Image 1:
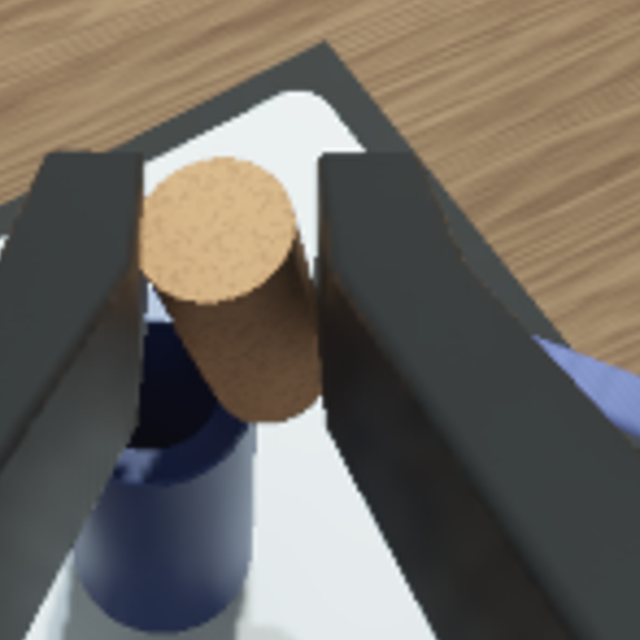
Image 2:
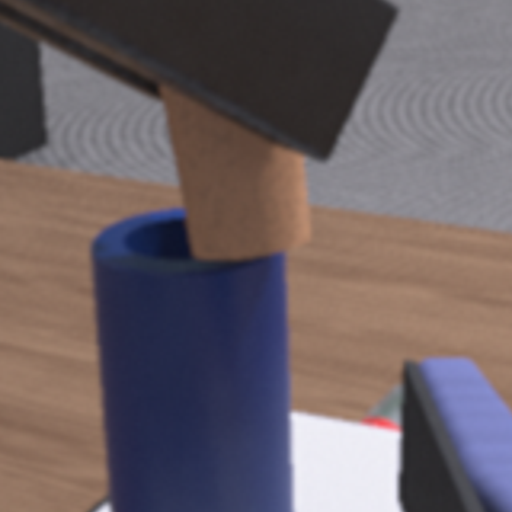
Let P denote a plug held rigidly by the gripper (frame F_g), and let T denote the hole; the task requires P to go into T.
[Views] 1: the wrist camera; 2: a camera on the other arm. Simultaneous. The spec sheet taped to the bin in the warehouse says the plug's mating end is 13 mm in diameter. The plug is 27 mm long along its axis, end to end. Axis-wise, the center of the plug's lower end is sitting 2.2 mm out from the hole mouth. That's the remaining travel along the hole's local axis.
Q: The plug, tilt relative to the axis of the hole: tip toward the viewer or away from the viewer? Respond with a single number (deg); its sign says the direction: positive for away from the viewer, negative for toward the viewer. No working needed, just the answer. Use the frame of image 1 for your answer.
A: 0
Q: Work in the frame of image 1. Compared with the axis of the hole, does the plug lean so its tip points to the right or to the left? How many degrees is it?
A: Right, 11 degrees
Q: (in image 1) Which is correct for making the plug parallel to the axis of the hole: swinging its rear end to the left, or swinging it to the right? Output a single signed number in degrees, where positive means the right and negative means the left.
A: 11
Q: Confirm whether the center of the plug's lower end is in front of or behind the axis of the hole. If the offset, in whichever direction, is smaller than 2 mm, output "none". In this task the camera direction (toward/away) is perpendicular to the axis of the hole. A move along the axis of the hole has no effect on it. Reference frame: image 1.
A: none
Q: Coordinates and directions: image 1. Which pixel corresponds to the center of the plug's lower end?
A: (270, 367)
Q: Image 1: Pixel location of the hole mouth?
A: (150, 383)
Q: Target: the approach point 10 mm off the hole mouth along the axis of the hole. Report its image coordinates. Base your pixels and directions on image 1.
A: (146, 336)
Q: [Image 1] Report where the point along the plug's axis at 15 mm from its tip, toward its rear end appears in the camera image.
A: (241, 294)
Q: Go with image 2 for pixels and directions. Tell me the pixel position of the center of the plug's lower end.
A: (252, 245)
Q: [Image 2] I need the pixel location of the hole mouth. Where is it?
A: (187, 237)
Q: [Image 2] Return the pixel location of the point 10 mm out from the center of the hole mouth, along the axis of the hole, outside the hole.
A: (182, 146)
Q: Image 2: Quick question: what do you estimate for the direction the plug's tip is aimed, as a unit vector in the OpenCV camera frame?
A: [0.15, 0.98, 0.12]
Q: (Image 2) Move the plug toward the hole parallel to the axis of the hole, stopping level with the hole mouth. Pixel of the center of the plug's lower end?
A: (253, 266)
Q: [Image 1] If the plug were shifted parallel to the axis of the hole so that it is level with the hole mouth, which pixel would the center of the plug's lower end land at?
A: (270, 377)
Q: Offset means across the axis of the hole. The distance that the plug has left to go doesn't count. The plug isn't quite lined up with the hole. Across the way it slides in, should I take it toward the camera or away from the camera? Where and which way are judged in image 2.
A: away
